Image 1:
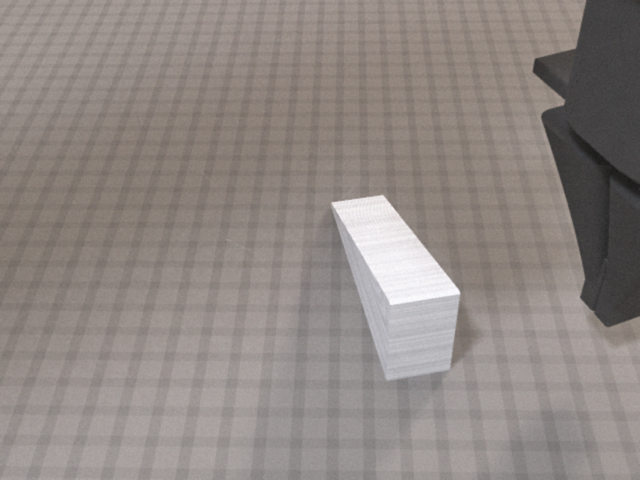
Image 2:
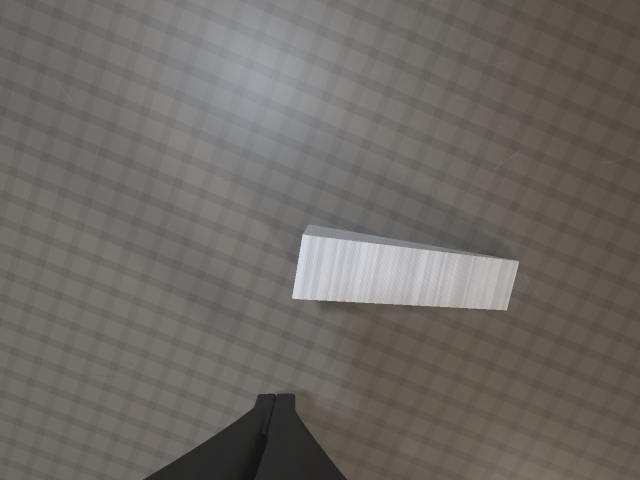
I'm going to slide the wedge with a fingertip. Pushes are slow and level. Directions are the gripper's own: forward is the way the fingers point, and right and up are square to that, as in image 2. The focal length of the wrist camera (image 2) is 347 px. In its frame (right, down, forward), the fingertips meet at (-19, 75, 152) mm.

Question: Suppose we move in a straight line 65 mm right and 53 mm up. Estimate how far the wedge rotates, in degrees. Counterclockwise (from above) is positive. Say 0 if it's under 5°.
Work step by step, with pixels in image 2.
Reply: The push goes from (277, 411) to (429, 290).
In image 2, it goes mostly right.
The center of mass is at (382, 267).
The push's line passes below the center of mass.
Pushing right, below the center of mass, turns it counterclockwise.
Answer: 22
